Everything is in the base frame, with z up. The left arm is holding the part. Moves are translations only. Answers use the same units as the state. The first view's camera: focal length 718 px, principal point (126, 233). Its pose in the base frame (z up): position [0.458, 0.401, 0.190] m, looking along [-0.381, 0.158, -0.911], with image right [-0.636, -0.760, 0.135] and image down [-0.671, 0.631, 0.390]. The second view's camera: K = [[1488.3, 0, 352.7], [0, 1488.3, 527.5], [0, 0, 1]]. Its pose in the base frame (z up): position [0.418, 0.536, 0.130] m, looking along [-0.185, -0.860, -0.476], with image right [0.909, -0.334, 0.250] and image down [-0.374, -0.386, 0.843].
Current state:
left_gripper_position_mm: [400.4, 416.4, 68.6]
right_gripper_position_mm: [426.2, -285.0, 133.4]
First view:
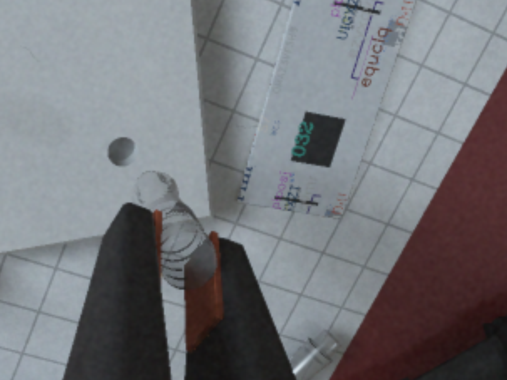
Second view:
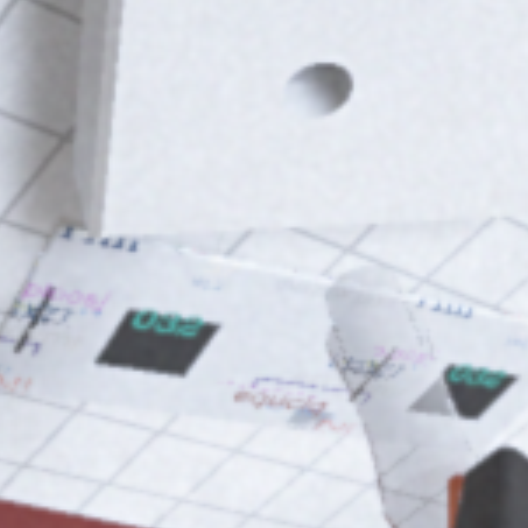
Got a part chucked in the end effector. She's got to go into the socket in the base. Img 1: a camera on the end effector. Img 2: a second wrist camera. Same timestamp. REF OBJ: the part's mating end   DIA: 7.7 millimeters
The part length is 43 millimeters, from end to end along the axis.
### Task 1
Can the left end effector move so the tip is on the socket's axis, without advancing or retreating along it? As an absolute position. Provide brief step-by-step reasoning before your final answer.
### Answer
Now at [400.4, 416.4, 68.6]
Move by [2.6, 2.0, 0.0]
x: 400.4 + 2.6 = 403.0
y: 416.4 + 2.0 = 418.4
z: 68.6 + 0.0 = 68.6
Answer: [403.0, 418.4, 68.6]
